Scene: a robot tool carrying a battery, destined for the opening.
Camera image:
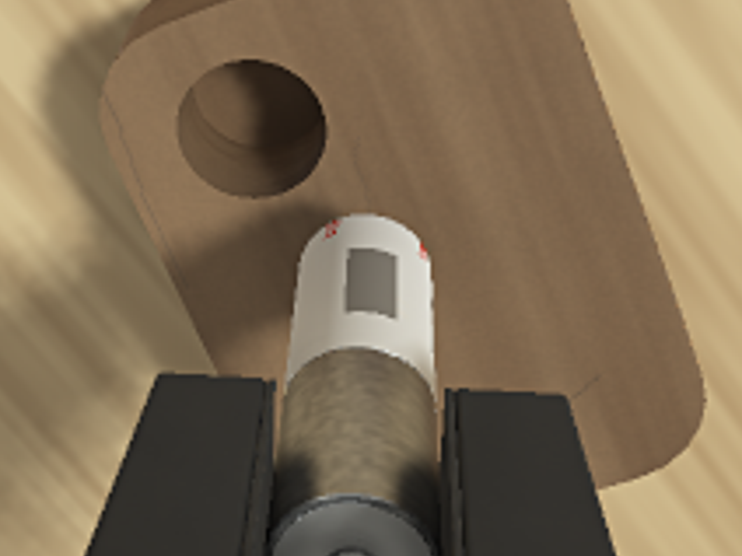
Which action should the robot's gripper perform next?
Move the battery 14.4 mm left and 10.5 mm to the near side. Then push it straight in.

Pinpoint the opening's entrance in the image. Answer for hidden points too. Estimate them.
[251, 130]

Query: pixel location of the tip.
[364, 272]

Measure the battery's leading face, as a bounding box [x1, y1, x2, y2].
[299, 213, 430, 329]

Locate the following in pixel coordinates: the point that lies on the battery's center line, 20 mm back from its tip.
[360, 369]

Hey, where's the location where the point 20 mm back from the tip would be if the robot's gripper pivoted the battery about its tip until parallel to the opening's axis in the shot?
[360, 369]

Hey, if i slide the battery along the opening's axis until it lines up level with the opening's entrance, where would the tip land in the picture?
[366, 229]

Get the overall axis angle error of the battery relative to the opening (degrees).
0.0
